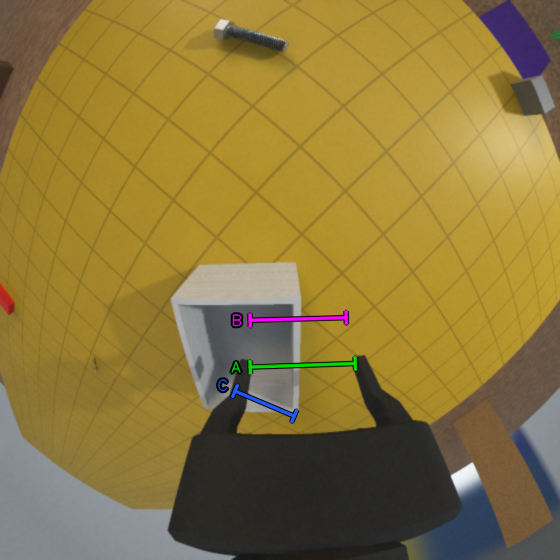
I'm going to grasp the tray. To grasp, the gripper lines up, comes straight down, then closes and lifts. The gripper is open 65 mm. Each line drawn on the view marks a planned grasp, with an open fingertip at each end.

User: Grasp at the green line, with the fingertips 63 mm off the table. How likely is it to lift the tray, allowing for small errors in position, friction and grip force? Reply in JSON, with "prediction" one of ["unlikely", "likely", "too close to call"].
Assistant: {"prediction": "unlikely"}
